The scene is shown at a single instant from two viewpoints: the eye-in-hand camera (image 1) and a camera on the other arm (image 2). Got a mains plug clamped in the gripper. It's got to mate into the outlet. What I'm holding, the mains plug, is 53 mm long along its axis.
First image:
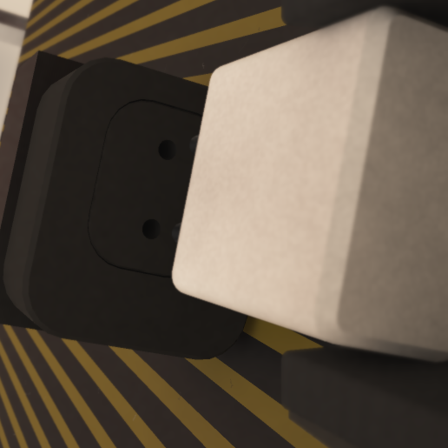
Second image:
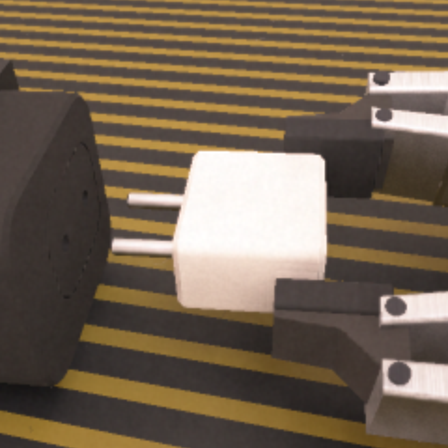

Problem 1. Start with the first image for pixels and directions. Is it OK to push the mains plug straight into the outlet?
Yes. It's lined up and straight, so guide it straight in.
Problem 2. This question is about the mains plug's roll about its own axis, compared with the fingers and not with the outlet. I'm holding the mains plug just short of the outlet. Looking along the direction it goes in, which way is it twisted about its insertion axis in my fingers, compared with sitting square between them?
Clockwise
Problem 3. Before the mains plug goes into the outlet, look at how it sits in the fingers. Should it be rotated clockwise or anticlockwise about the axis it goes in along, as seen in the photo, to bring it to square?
It should be rotated anticlockwise.
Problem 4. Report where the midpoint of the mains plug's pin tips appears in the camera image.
(188, 189)
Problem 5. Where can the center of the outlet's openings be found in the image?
(159, 189)
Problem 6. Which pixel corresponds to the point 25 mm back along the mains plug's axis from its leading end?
(268, 188)
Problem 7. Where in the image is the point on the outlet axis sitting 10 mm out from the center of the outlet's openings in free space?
(182, 189)
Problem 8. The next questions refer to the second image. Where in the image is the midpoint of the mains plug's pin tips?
(120, 222)
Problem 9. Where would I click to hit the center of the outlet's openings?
(75, 219)
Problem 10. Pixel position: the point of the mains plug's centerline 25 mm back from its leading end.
(214, 227)
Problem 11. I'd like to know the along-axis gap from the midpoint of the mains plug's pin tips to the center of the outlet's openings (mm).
12.3
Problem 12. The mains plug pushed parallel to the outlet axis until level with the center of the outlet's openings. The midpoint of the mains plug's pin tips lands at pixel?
(76, 220)
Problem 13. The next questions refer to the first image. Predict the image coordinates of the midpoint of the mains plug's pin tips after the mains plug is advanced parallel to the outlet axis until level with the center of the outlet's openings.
(160, 189)
